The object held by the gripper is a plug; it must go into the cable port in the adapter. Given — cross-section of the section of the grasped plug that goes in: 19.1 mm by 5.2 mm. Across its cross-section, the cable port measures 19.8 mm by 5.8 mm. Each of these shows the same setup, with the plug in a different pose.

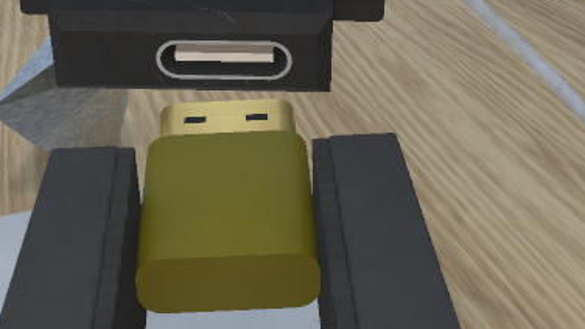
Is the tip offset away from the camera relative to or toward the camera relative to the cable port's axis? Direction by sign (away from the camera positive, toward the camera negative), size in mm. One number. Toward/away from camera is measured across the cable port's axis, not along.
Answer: -1.3

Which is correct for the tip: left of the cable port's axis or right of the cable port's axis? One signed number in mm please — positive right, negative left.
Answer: 1.3
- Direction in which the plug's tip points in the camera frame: [-0.01, -0.46, 0.89]

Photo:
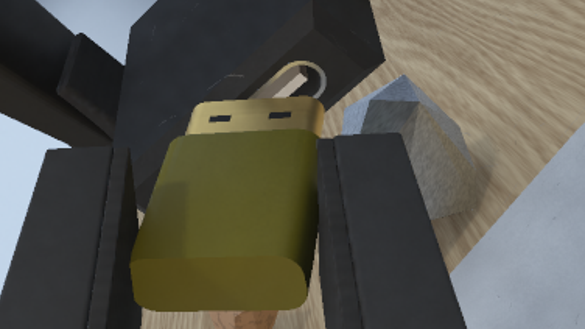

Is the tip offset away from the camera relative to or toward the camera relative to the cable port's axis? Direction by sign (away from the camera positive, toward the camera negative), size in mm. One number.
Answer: -1.3

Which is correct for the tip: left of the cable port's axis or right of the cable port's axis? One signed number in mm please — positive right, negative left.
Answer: -1.2
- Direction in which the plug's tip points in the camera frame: [0.17, -0.48, 0.86]

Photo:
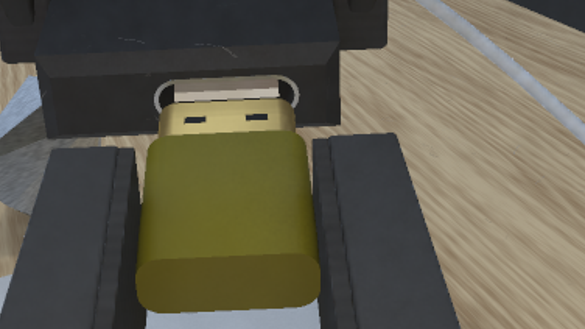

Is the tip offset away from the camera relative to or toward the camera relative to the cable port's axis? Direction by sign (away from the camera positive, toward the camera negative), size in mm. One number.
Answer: 0.0

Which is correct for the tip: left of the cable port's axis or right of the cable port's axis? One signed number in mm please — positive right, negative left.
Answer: 0.0
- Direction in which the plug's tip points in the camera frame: [-0.01, -0.46, 0.89]

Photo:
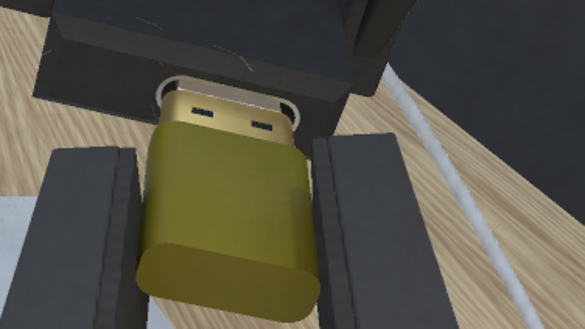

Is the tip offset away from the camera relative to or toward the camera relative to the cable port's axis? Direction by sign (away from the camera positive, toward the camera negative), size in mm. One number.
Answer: 0.0

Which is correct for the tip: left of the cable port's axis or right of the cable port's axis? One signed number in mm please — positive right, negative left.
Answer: -0.2
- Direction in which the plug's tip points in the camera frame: [-0.01, -0.46, 0.89]

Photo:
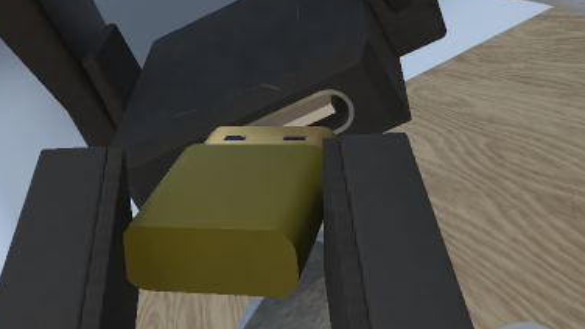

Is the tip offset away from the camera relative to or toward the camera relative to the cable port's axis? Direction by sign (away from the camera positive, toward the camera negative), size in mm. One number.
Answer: -0.5

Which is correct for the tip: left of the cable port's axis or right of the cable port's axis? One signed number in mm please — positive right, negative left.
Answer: -1.7
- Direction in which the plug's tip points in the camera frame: [0.26, -0.26, 0.93]

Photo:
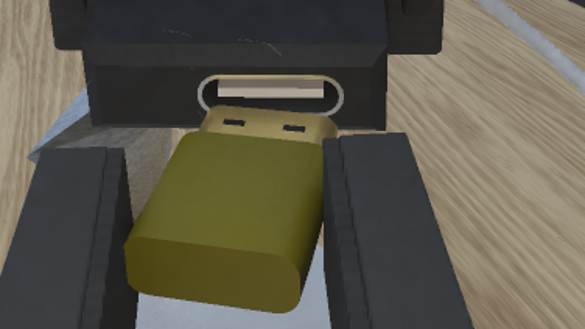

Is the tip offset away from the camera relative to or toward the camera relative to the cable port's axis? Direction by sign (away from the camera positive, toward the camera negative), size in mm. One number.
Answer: 2.3

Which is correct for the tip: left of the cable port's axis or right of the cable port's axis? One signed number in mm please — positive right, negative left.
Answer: 0.6
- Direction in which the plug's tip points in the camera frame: [0.25, -0.39, 0.89]

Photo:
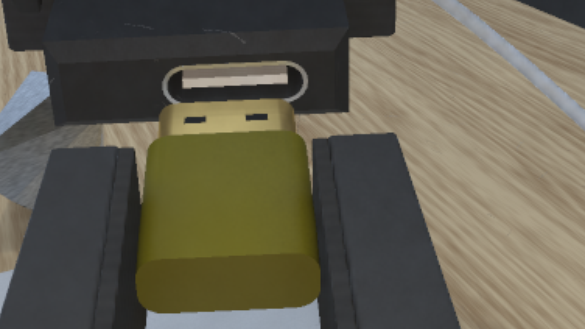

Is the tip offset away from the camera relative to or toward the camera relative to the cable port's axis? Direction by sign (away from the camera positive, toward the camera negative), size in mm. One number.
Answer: 2.0

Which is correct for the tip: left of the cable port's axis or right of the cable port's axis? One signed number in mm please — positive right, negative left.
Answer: -1.3
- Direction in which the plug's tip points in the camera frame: [-0.01, -0.46, 0.89]

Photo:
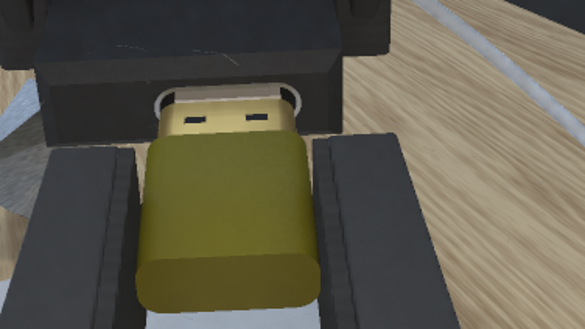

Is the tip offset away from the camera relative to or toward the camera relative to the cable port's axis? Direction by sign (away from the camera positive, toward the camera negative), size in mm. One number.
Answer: -0.1

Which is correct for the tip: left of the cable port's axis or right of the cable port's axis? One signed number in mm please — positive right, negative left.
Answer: -0.2
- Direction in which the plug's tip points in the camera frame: [-0.01, -0.46, 0.89]
